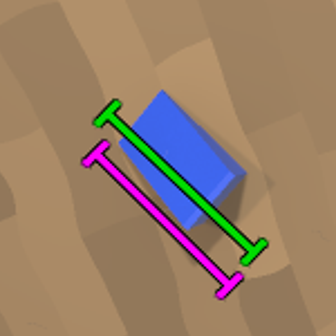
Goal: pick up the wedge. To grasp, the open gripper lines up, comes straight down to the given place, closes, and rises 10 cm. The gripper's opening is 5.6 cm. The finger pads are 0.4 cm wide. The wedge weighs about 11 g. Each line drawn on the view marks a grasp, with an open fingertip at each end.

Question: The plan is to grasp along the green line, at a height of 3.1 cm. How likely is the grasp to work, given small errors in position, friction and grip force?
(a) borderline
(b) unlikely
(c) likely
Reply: b
